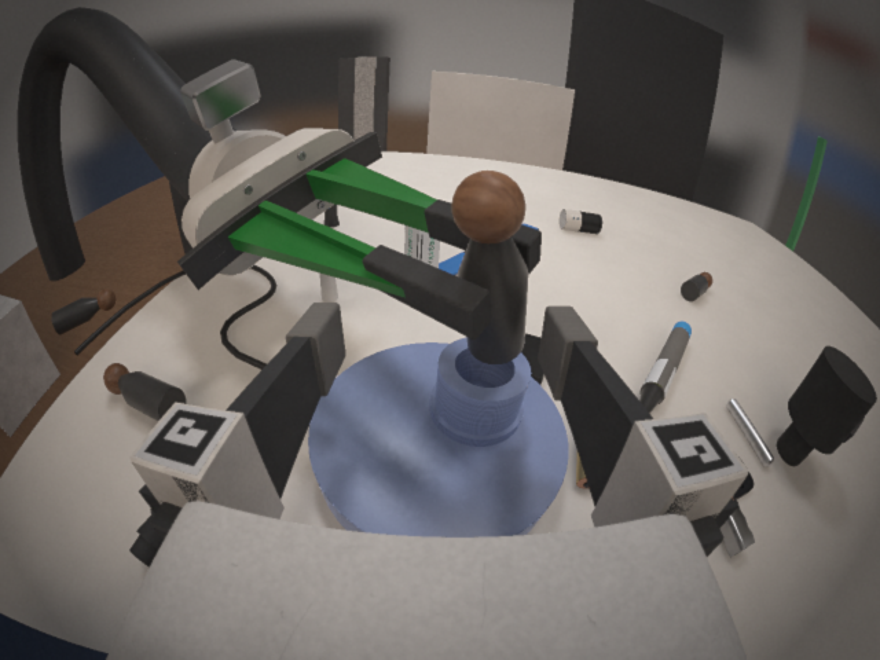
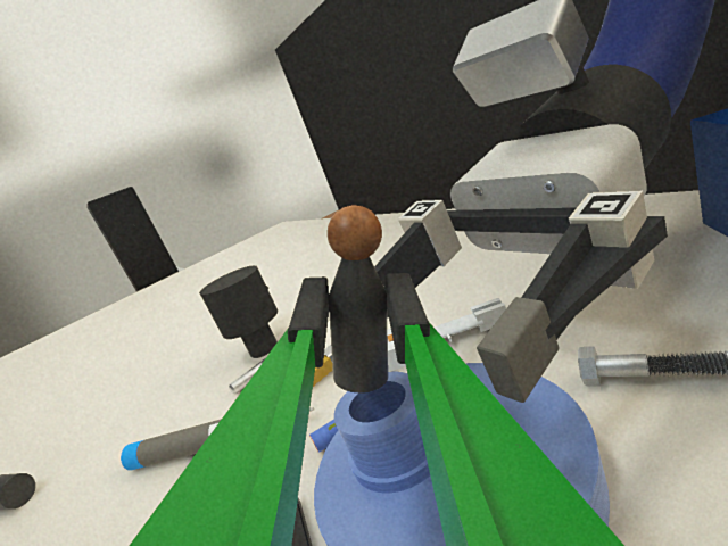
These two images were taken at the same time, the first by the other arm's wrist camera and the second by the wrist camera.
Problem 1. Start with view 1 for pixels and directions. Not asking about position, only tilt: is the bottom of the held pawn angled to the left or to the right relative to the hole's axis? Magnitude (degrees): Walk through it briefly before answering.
Bottom at (495, 341)
50 mm back along its center line: (490, 230)
If it were straight, that would be at (520, 211)
The difference has a component of 25.4 px to the left
At about 3.51 px/mm, that's 25.4 / 3.51 = 7.2 mm
Its top leans asin(7.2 / 50) = 8° that way, so its bottom points to the right
Answer: 8 deg right
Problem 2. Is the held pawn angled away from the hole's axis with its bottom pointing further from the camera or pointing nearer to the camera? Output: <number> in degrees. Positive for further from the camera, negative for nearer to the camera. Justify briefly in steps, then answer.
If it were straight, the held pawn would be seen about 52° from end-on
It's seen about 36° from end-on
Its top leans 52 - 36 = 16° nearer to the camera, so its bottom points further from the camera
Answer: 16
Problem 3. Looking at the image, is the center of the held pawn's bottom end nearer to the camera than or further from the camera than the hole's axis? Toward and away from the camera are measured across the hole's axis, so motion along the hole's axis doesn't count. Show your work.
View 1: bottom at (495, 341), hole at (485, 365)
View 2: bottom at (360, 377), hole at (376, 400)
Let g be the gap along the axis, d the offset away from view 1's camera, and s the offset to the right in view 1
s ≈ 2.0 mm
In view 1 it looks 9.6 mm out along the axis: 0.74 g + 0.67 d - 0.01 s = 9.6
In view 2 it looks -2.1 mm across the axis (right is positive): -0.97 d - 0.25 s = -2.1
Solving: g = 11.5 mm, d = 1.6 mm
Answer: further
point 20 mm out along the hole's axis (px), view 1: (493, 324)
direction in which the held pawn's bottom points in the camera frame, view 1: [0.15, 0.65, 0.75]
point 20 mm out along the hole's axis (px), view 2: (358, 358)
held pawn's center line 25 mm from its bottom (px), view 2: (358, 318)
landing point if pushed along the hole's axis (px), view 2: (371, 400)
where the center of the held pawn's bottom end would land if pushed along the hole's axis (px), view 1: (490, 363)
